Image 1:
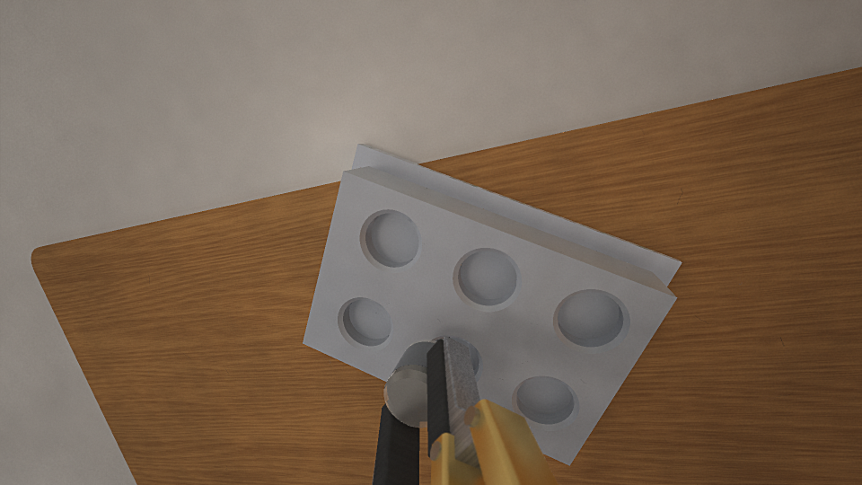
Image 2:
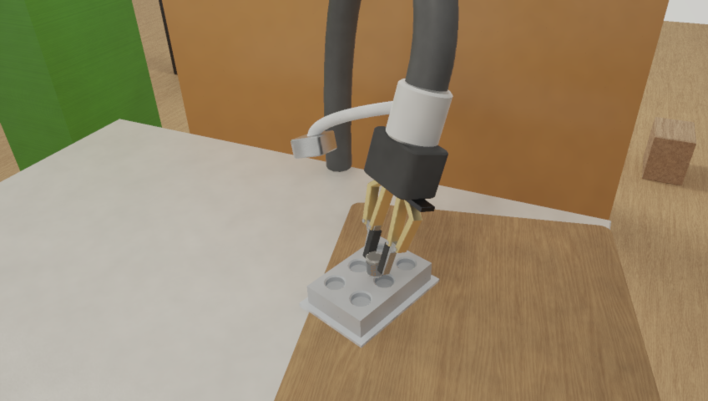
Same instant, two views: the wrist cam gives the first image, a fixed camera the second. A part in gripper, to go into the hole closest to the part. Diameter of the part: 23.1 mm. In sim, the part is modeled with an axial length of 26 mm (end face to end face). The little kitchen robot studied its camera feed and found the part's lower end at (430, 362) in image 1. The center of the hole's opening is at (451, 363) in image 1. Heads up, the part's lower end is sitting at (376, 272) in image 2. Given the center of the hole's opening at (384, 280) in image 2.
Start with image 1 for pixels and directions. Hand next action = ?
Swing the part's back end 2° to the far side, pivoting on its leading end. Move the part 8.4 mm right and 6.3 mm to the far side. Then slide it straight in.
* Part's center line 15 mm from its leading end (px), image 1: (421, 384)
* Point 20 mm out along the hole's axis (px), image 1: (442, 391)
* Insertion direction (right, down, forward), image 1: [0.25, -0.28, 0.93]
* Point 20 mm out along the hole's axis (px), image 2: (384, 267)
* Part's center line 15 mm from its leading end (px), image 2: (375, 263)
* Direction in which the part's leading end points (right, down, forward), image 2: [0.07, 0.84, 0.53]
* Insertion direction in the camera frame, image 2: [0.03, 0.84, 0.55]
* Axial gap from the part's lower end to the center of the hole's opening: 14.2 mm
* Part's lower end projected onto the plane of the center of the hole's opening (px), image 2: (376, 281)
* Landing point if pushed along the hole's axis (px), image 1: (438, 345)
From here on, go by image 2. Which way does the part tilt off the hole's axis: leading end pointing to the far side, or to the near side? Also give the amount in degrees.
Near side, 1°
